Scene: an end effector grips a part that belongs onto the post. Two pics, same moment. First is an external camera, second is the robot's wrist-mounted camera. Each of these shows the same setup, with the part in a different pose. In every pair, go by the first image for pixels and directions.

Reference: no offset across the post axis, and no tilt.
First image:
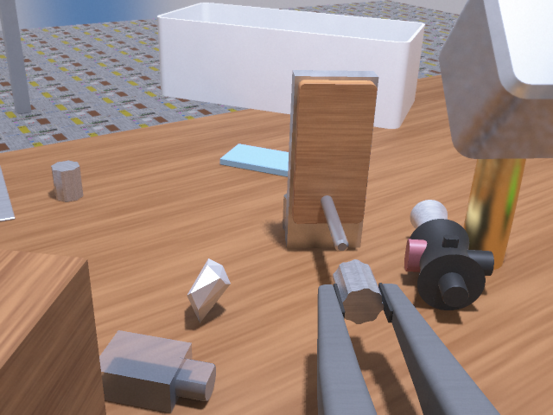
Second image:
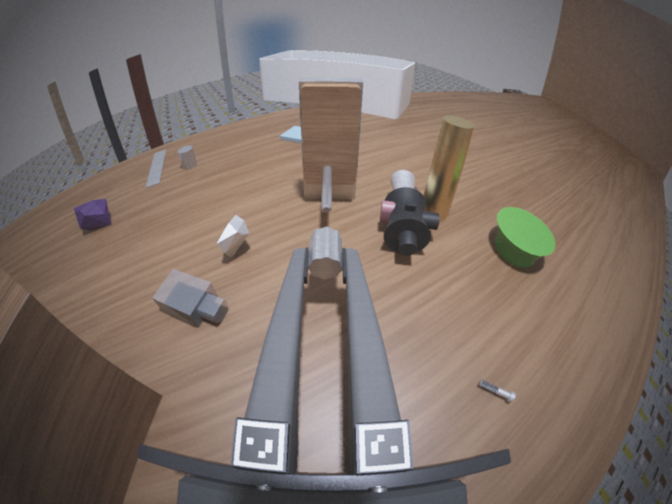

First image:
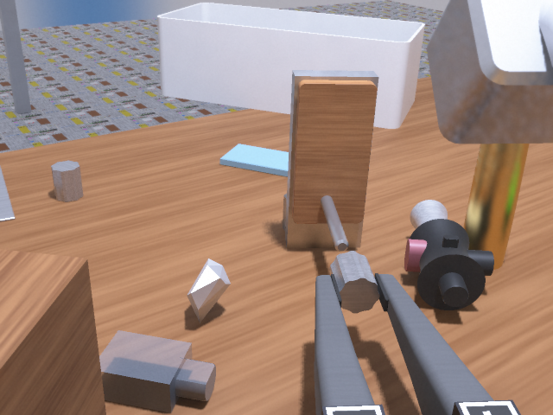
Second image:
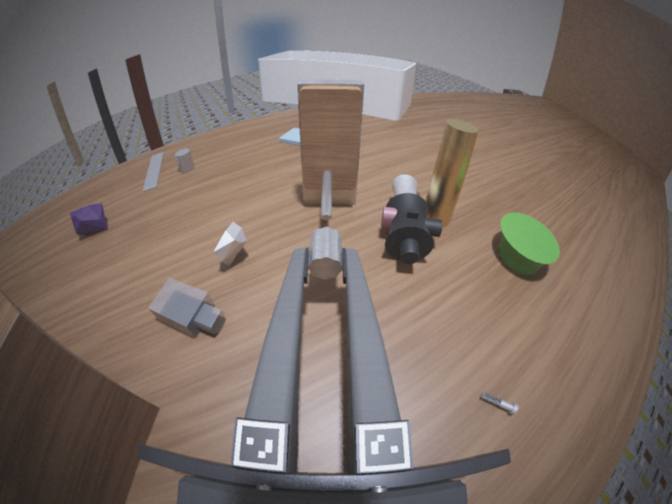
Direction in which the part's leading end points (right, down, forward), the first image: [-0.08, -0.44, 0.89]
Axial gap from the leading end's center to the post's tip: 17.3 mm

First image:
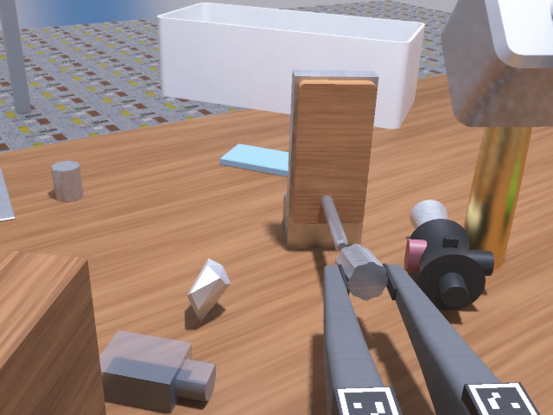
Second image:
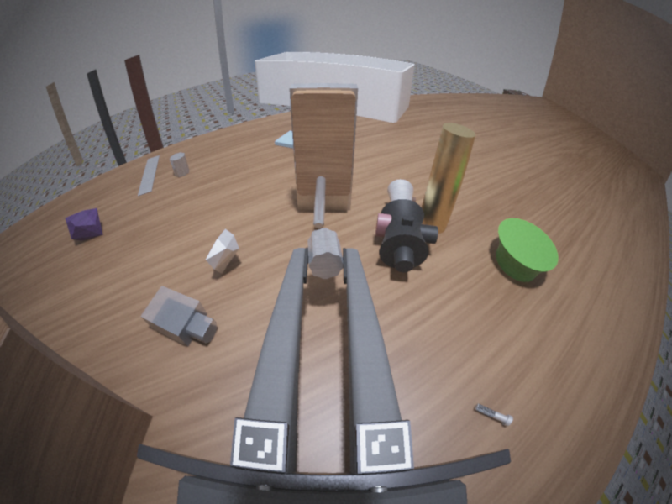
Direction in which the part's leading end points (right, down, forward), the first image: [-0.17, -0.28, 0.94]
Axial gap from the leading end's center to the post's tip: 12.1 mm
